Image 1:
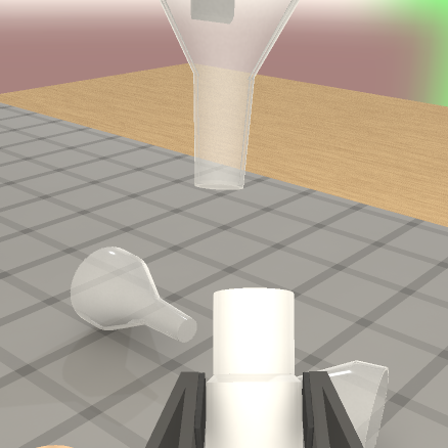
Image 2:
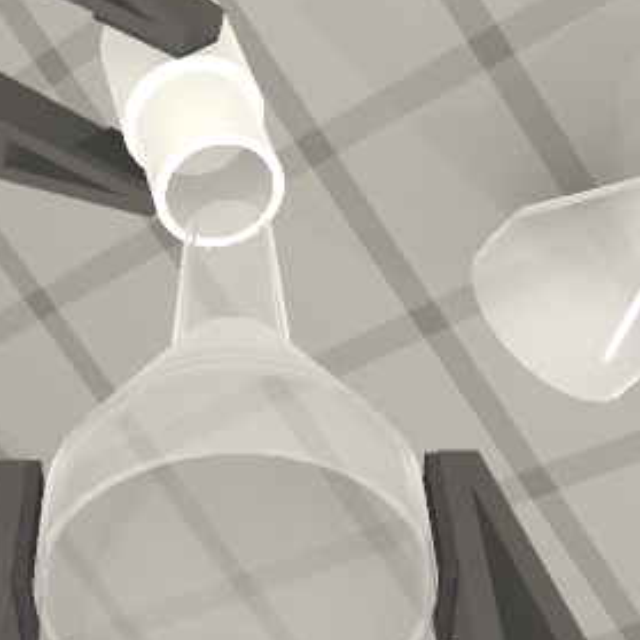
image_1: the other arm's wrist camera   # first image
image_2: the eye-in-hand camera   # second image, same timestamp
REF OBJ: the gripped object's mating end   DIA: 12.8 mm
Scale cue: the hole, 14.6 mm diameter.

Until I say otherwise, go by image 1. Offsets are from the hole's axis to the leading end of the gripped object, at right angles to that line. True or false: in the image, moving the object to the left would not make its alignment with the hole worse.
False

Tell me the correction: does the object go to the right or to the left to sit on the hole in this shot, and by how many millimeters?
To the right, 7.3 millimeters

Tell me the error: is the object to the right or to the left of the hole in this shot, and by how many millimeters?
To the left, 7.3 millimeters

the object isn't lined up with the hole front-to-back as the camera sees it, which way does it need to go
back, away from the camera

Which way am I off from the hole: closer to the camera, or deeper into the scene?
Closer to the camera.

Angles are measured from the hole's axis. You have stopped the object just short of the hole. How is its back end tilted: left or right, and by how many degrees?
Right, 3°

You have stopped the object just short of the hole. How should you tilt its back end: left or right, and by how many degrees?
Left, 3°

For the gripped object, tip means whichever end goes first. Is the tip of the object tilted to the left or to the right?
The tip is tilted to the left.

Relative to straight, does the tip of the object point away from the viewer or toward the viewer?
away

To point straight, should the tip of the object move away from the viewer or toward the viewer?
toward
